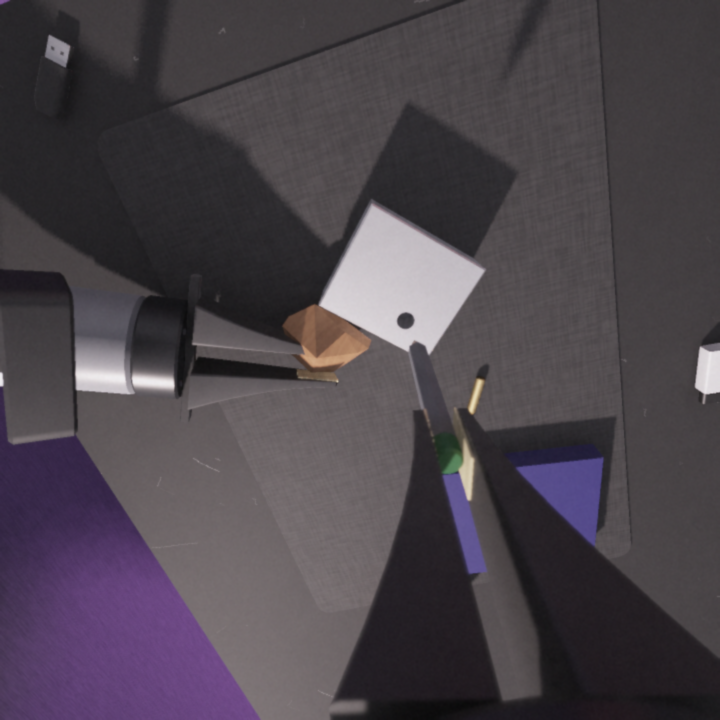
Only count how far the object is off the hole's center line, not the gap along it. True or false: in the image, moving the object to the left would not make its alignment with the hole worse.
True
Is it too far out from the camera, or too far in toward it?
Too far in toward the camera, 4.1 mm.
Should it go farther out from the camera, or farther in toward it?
Farther out from the camera, 4.1 mm.
